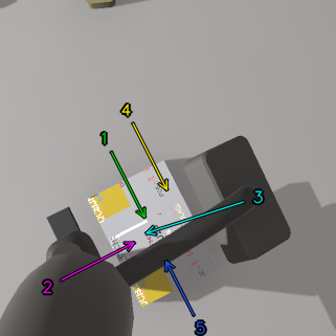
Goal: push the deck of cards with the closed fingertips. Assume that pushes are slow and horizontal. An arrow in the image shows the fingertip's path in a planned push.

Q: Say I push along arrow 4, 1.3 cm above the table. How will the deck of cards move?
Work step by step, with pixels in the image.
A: The push goes from (132, 123) to (166, 189).
In the image, it goes mostly down.
The center of mass is at (153, 232).
The push's line passes right of the center of mass.
Pushing down, right of the center of mass, turns it clockwise.
Answer: It slides, and turns clockwise by about 15° (seen from above).
